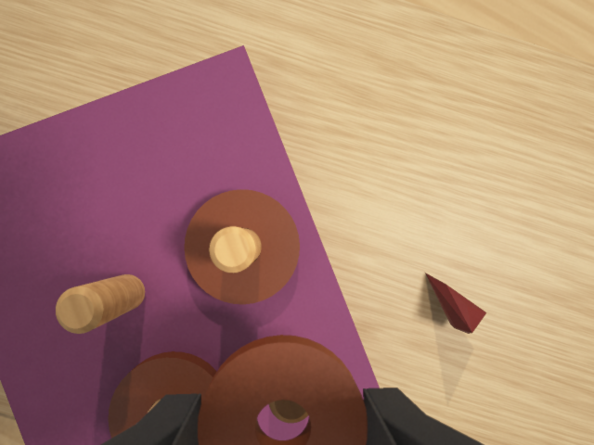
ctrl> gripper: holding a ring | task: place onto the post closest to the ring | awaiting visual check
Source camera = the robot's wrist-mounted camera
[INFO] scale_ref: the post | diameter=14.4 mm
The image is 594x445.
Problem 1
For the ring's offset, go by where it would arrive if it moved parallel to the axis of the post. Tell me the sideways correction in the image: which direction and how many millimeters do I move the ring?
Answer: Right, 2.7 mm
